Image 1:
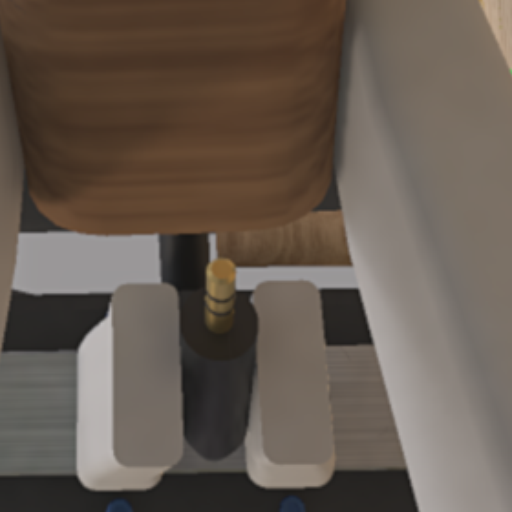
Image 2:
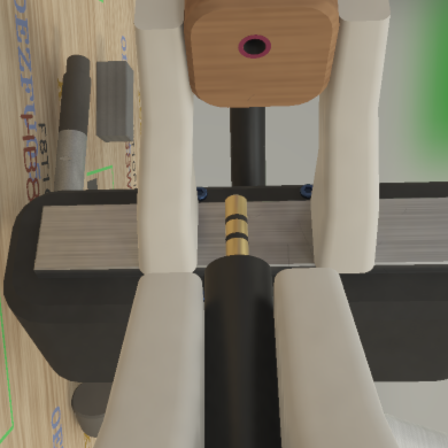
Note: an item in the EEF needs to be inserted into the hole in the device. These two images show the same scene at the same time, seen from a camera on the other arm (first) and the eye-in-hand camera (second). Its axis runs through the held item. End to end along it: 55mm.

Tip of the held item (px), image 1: (221, 269)
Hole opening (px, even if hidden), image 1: (185, 88)
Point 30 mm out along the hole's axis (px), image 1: (192, 274)
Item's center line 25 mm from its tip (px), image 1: (217, 358)
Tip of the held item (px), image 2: (235, 199)
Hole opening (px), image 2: (254, 46)
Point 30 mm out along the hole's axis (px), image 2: (257, 192)
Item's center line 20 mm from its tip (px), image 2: (238, 308)
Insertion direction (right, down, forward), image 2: [0.02, -0.94, 0.35]
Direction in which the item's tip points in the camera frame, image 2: [0.01, -0.87, 0.49]
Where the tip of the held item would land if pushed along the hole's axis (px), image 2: (234, 37)
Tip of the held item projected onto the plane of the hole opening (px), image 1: (219, 69)
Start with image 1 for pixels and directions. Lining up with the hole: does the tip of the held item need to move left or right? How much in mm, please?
3.5 mm left
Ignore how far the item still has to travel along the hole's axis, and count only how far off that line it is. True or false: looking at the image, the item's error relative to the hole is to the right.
True
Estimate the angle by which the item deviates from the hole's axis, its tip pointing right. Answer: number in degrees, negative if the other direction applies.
+1
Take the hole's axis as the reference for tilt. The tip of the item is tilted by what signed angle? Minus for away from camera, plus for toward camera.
+9°
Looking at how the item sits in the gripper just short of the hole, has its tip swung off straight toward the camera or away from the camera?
Its tip has swung 9° toward the camera.
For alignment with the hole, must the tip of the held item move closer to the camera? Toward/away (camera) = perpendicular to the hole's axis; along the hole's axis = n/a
Yes
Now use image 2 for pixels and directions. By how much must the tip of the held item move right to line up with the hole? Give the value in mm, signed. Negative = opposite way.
+3.5
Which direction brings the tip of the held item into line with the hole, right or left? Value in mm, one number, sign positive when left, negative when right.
-3.5
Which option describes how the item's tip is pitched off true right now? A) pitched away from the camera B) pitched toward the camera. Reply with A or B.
A
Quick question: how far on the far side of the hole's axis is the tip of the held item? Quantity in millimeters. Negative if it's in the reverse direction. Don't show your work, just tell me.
-2.5
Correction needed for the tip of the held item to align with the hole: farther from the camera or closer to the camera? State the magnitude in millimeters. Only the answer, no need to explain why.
2.5 mm farther
